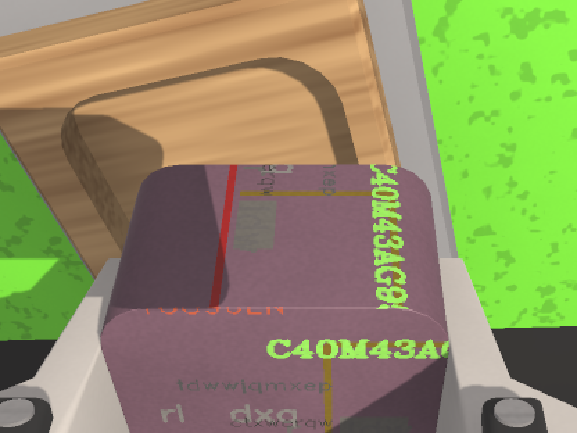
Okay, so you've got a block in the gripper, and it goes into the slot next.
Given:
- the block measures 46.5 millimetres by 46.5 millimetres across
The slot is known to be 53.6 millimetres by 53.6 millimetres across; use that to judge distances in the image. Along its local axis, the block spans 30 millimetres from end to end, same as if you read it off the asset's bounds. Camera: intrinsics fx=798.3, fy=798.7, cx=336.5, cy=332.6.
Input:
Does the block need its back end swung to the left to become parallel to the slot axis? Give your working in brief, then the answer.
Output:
Leading end at [289, 274]
20 mm back along its center line: [284, 364]
If it were straight, that would be at [279, 362]
The difference has a component of 4.6 px to the right
At about 6.42 px/mm, that's 4.6 / 6.42 = 0.7 mm
Its back end leans asin(0.7 / 20) = 2° that way, so its leading end points to the left
Answer: Yes
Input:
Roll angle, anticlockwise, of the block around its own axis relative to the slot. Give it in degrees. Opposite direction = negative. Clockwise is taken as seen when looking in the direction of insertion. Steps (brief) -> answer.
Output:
Across its leading end, its midline runs from [154, 274] to [424, 274]
Matched to the slot, that would run from [163, 297] to [422, 250]
So it's rolled about 14° clockwise
Answer: -14
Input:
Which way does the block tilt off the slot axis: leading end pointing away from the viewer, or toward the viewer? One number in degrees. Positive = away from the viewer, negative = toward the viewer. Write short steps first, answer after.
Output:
If it were straight, the block would be seen about 43° from end-on
It's seen about 44° from end-on
Its back end leans 44 - 43 = 1° away from the viewer, so its leading end points toward the viewer
Answer: -1
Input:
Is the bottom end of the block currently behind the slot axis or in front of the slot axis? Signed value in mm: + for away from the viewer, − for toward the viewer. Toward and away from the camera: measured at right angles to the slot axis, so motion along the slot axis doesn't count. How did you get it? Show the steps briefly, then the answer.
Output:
Leading end at [289, 274], slot at [228, 199]
Gap along the axis ≈ 24.3 mm
Pushed straight in, it lands at [298, 188]
Its miss has a component of 22.1 px toward the viewer
Scale that way ≈ 4.11 px/mm
Offset = 22.1 / 4.11 = 5.4 mm
Answer: -5.4
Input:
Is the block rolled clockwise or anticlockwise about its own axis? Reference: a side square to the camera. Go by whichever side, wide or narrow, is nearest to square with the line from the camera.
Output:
Anticlockwise
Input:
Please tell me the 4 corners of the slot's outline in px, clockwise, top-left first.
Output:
[37, 108], [326, 43], [389, 275], [156, 313]
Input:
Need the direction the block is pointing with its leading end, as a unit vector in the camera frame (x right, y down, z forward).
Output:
[0.00, -0.75, 0.66]
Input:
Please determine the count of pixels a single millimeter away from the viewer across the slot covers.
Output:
4.0
